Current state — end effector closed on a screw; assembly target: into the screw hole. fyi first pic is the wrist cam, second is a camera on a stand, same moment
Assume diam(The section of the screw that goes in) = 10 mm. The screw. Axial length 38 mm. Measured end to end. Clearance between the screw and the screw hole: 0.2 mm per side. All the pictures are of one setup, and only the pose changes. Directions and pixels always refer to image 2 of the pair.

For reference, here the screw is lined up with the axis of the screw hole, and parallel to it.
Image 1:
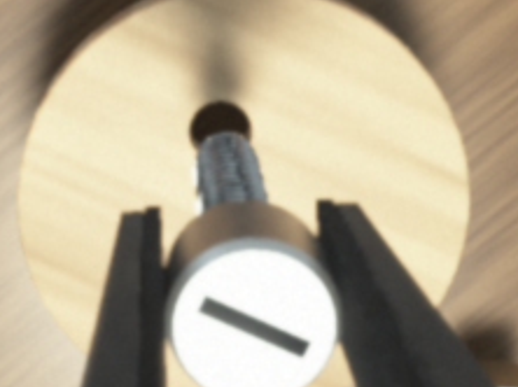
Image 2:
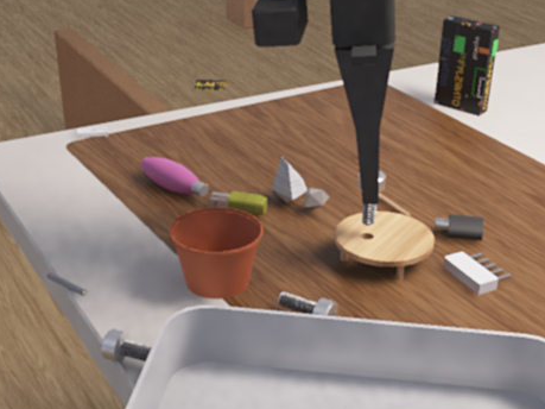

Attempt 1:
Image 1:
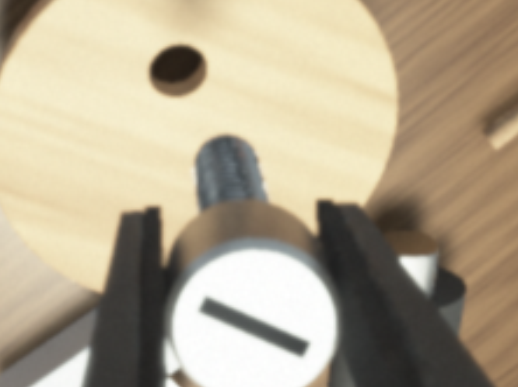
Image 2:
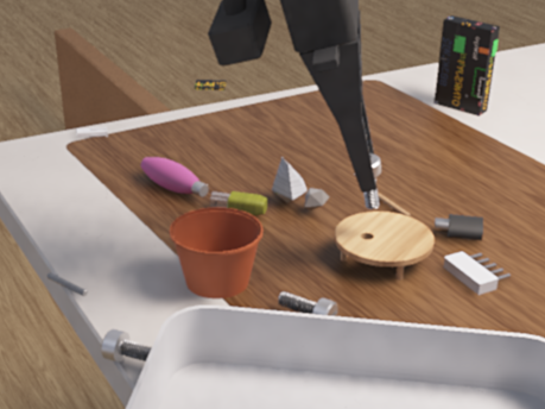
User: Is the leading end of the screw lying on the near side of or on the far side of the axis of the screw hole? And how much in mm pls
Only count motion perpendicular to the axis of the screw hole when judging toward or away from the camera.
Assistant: 3 mm to the far side
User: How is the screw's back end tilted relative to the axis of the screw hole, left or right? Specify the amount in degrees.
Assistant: 10° left
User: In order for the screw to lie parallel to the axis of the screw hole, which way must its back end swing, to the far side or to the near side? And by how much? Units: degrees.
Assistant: 8° to the far side
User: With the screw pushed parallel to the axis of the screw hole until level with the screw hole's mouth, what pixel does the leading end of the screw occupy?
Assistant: (370, 234)
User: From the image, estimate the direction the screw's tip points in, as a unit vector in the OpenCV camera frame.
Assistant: [0.15, 0.76, 0.63]

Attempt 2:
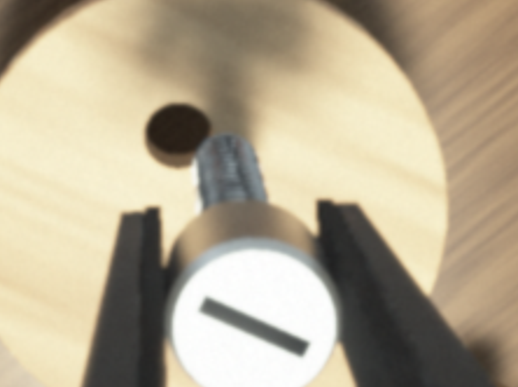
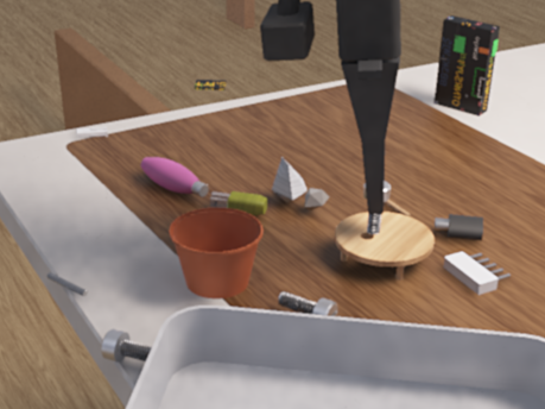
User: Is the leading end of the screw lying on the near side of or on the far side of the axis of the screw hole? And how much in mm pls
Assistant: 7 mm to the far side
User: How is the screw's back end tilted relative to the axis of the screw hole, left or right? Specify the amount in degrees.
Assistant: 0°
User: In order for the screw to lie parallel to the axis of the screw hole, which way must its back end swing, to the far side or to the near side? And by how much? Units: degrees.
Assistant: 0°
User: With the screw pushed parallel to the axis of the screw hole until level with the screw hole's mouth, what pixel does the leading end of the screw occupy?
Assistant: (373, 231)
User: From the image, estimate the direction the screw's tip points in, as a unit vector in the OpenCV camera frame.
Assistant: [-0.04, 0.84, 0.54]

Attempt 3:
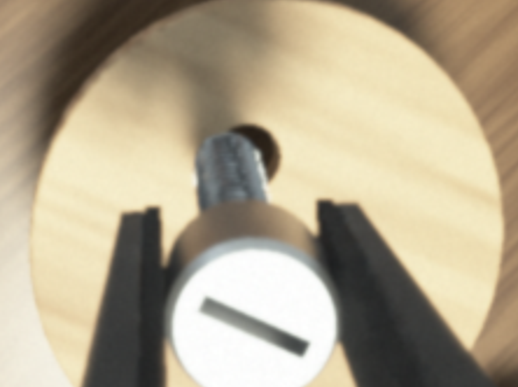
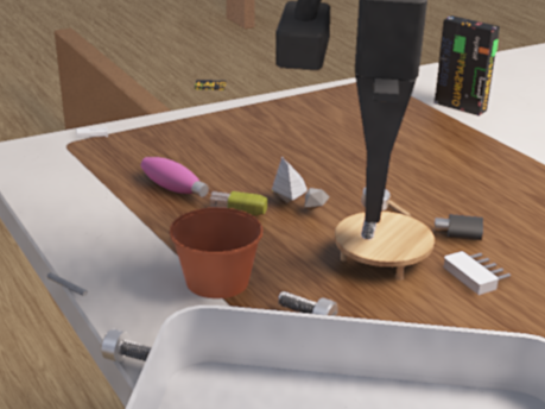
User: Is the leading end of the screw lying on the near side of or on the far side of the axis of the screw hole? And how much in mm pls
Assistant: 4 mm to the near side
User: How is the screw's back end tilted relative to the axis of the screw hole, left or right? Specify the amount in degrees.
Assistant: 6° right
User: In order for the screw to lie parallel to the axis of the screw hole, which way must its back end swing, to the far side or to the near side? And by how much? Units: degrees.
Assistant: 6° to the far side
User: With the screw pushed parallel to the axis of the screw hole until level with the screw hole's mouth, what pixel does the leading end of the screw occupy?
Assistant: (366, 238)
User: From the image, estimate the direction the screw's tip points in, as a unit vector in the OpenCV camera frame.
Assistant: [-0.14, 0.77, 0.63]

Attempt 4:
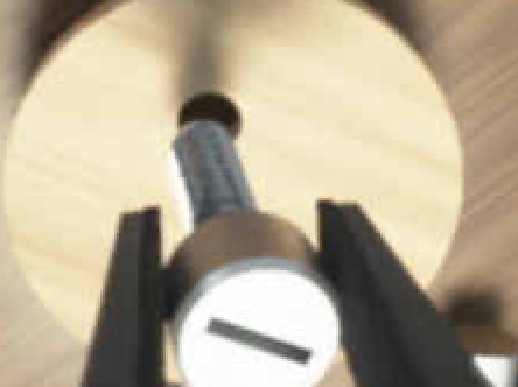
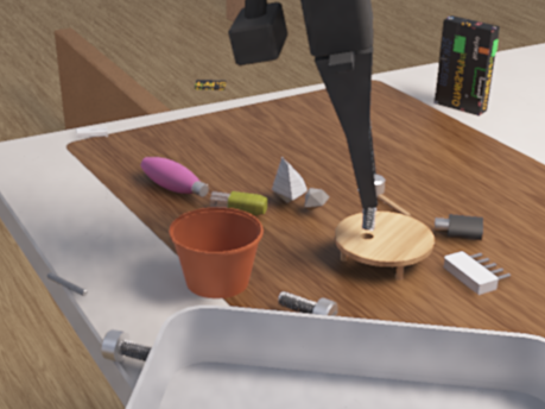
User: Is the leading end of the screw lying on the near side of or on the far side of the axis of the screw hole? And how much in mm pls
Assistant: 2 mm to the near side
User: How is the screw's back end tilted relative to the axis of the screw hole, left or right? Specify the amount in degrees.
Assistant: 0°
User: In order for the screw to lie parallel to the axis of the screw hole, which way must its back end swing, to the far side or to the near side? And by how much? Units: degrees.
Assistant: 6° to the near side
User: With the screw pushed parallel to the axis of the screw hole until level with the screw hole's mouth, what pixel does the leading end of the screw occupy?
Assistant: (367, 237)
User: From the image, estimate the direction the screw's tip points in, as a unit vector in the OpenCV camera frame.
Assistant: [-0.04, 0.89, 0.44]
